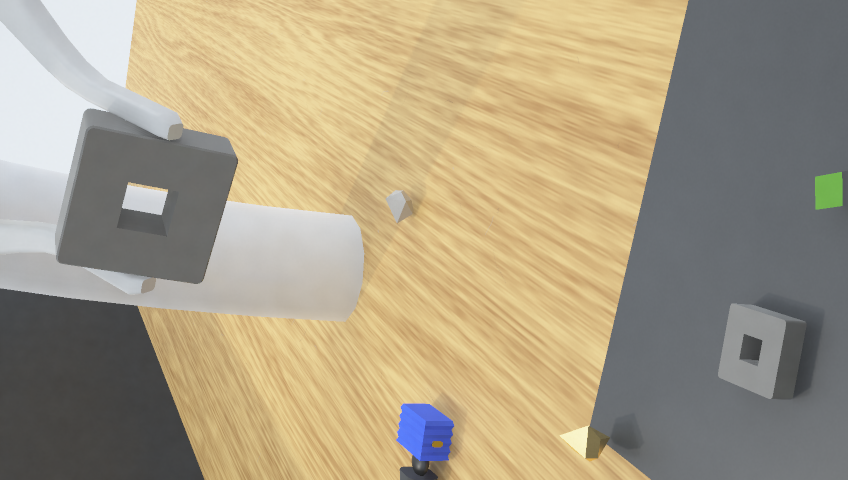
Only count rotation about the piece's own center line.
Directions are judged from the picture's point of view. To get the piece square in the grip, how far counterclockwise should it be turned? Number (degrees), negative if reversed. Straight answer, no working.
5
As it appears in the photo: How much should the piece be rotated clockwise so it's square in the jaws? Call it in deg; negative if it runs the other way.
-5
